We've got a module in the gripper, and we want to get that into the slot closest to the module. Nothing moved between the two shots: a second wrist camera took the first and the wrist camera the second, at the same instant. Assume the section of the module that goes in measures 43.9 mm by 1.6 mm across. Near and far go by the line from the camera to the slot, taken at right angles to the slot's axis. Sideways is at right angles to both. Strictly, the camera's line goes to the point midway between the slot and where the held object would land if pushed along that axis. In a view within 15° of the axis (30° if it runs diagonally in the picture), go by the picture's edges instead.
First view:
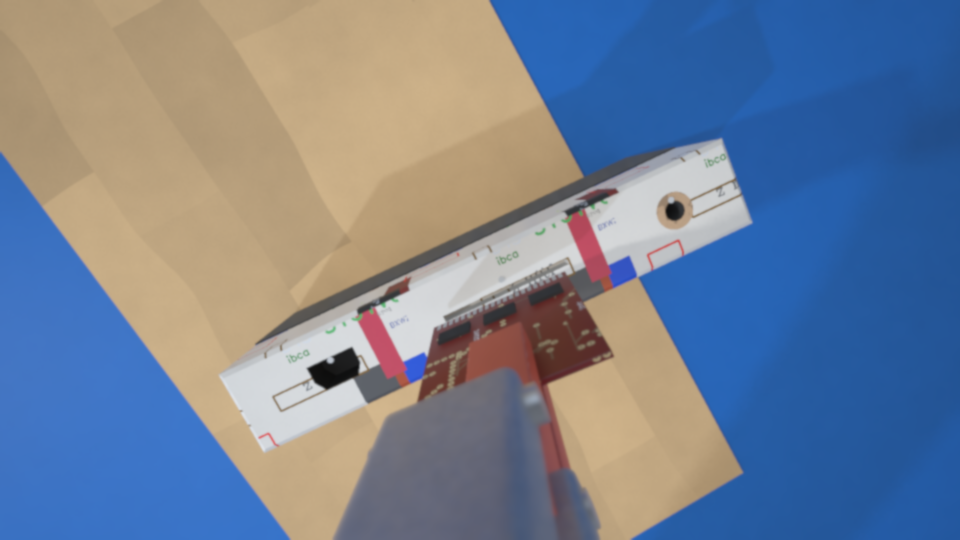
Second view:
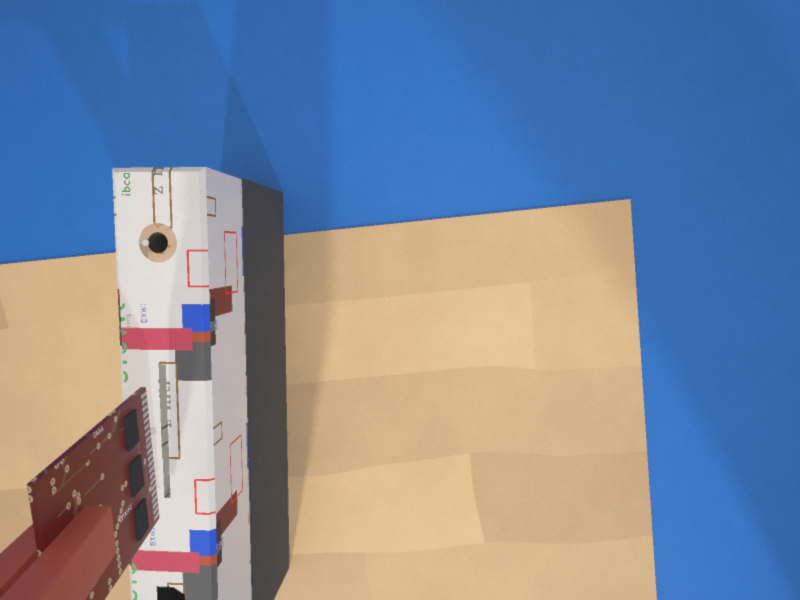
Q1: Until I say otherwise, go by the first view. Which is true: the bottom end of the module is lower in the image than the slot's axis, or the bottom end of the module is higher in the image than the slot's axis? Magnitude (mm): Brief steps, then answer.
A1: Leading end at (499, 301), slot at (506, 290)
Gap along the axis ≈ 9.9 mm
Pushed straight in, it lands at (495, 295)
Its miss has a component of 5.2 px down in the image
Scale that way ≈ 3.01 px/mm
Offset = 5.2 / 3.01 = 1.7 mm
Final answer: Lower, 1.7 mm
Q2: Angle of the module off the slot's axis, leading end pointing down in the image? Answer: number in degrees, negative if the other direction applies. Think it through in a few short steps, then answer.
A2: Leading end at (499, 301)
20 mm back along its center line: (502, 326)
If it were straight, that would be at (507, 317)
The difference has a component of 9.7 px down in the image
At about 3.64 px/mm, that's 9.7 / 3.64 = 2.7 mm
Its tail end leans asin(2.7 / 20) = 8° that way, so its leading end points up in the image
Final answer: -8
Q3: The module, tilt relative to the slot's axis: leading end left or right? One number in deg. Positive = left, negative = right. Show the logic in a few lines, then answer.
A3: Leading end at (499, 301)
20 mm back along its center line: (502, 326)
If it were straight, that would be at (507, 317)
The difference has a component of 5.6 px left
At about 3.71 px/mm, that's 5.6 / 3.71 = 1.5 mm
Its tail end leans asin(1.5 / 20) = 4° that way, so its leading end points right
Final answer: -4
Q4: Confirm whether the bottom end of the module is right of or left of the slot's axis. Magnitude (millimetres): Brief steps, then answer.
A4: Leading end at (499, 301), slot at (506, 290)
Gap along the axis ≈ 9.9 mm
Pushed straight in, it lands at (495, 295)
Its miss has a component of 10.2 px left
Scale that way ≈ 3.04 px/mm
Offset = 10.2 / 3.04 = 3.4 mm
Final answer: Left, 3.4 mm
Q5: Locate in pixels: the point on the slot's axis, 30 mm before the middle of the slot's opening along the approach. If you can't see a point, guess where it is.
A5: (520, 310)
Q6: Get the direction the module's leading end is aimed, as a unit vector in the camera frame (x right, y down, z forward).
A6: [0.00, -0.27, 0.96]
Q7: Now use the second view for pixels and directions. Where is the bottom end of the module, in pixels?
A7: (150, 453)
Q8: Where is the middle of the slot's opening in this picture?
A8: (164, 431)
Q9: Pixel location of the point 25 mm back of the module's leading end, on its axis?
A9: (112, 498)
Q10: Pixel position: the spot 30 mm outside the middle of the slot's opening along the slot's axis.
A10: (112, 466)
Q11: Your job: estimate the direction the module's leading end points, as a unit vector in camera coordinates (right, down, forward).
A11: [-0.02, -0.21, 0.98]
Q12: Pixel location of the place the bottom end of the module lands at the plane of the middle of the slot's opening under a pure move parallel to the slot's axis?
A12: (165, 443)
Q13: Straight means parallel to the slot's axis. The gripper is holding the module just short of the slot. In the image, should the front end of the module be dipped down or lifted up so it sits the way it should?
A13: down
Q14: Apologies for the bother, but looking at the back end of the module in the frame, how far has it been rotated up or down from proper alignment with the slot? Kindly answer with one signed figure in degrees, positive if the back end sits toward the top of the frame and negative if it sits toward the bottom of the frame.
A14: -9°
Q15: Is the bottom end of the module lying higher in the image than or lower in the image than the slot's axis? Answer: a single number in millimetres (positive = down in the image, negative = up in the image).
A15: 3.2
